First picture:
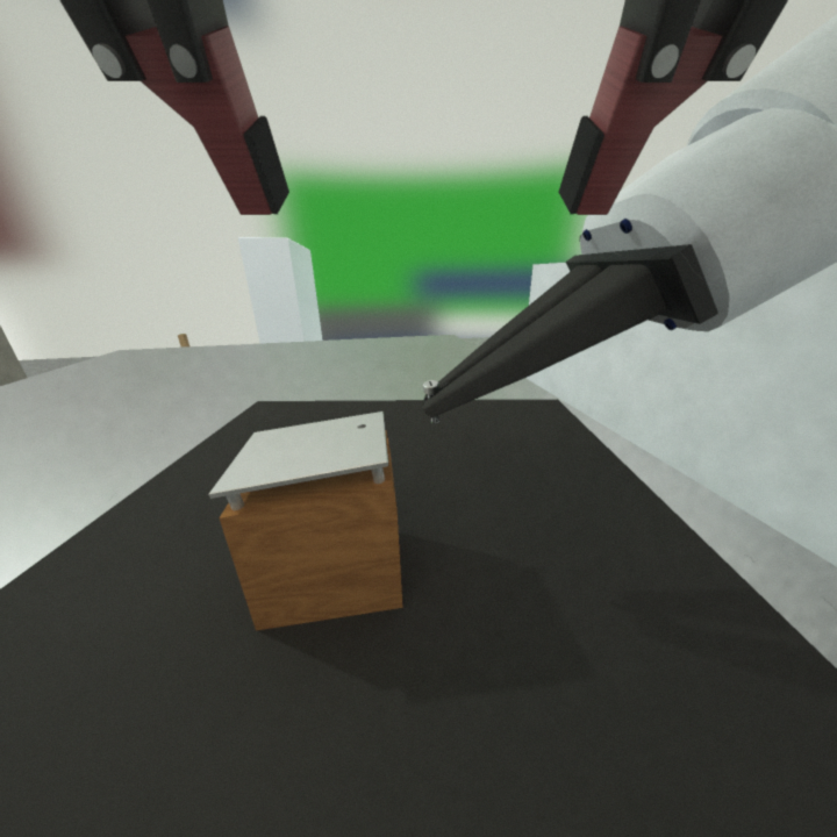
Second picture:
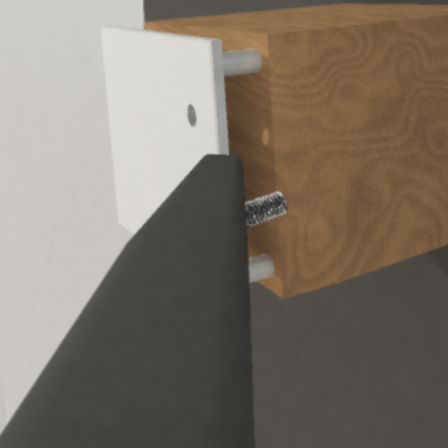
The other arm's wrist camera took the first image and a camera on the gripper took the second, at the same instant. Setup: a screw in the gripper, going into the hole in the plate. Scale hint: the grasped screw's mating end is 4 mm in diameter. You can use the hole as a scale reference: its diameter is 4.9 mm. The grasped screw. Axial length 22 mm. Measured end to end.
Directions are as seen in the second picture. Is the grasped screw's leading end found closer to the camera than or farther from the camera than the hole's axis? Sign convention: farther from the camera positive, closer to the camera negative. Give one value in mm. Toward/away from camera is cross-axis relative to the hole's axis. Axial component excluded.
-34.6

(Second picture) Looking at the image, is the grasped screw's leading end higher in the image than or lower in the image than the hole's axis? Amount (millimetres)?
Lower, 18.8 mm

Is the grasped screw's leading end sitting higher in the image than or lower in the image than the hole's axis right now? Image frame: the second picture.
Lower
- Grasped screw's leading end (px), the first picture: (435, 421)
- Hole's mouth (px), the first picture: (361, 426)
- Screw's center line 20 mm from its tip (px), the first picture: (431, 386)
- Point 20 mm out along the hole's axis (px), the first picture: (354, 391)
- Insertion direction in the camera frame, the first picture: [0.11, 0.91, 0.40]
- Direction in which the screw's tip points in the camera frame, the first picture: [0.12, 0.85, 0.52]
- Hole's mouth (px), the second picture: (191, 115)
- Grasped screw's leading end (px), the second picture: (281, 202)
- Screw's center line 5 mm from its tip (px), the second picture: (255, 211)
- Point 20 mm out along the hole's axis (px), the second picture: (96, 129)
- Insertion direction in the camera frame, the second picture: [0.86, -0.12, 0.49]
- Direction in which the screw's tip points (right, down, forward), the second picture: [0.86, -0.25, 0.44]
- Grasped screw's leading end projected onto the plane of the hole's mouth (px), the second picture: (283, 201)
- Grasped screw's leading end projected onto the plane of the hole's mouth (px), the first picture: (435, 421)
